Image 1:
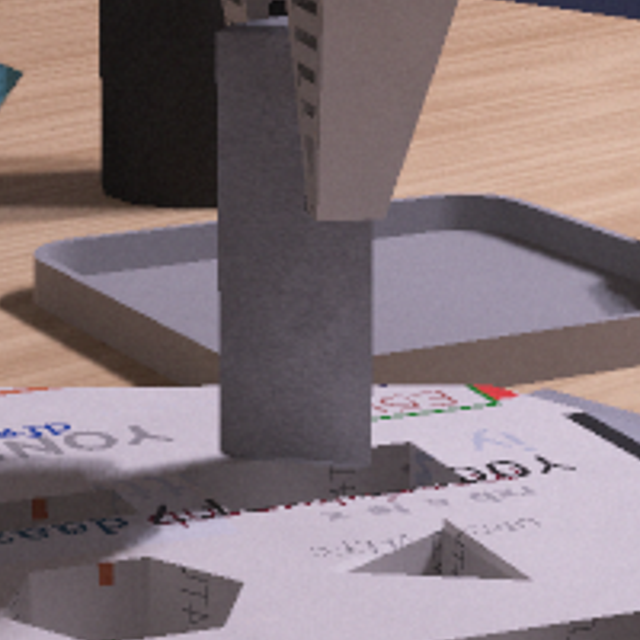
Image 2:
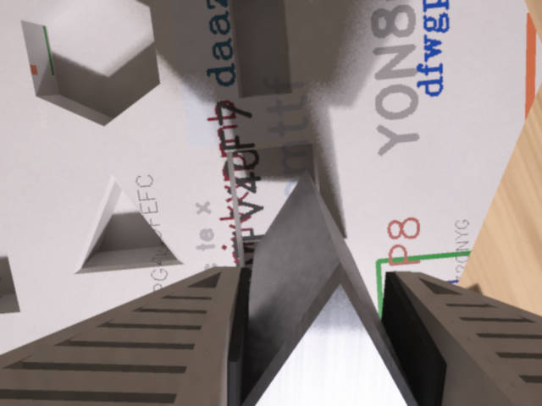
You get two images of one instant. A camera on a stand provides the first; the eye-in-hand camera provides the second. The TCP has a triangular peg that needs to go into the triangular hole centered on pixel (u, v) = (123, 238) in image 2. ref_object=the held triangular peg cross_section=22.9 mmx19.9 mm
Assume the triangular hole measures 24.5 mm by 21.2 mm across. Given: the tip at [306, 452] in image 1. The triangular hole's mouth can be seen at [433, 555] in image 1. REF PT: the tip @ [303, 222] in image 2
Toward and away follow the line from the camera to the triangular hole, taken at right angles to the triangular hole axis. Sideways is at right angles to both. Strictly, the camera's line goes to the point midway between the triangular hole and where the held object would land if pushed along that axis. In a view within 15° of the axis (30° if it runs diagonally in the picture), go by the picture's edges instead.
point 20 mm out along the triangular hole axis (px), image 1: [434, 412]
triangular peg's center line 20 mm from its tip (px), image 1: [306, 321]
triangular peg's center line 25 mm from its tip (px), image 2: [311, 258]
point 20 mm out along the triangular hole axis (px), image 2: [95, 267]
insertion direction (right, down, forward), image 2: [0.01, -0.23, 0.97]
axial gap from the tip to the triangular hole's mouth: 1.8 mm
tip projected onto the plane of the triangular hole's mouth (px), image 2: [303, 220]
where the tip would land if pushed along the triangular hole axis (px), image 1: [306, 464]
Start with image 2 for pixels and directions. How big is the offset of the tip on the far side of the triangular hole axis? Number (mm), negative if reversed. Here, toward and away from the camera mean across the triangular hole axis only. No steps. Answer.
-21.3
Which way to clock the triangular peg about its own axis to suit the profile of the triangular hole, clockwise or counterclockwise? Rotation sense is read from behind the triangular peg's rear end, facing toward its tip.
counterclockwise
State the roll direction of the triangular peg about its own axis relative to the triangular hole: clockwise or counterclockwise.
clockwise
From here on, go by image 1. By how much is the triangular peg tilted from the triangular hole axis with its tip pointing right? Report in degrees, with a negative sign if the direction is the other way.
0
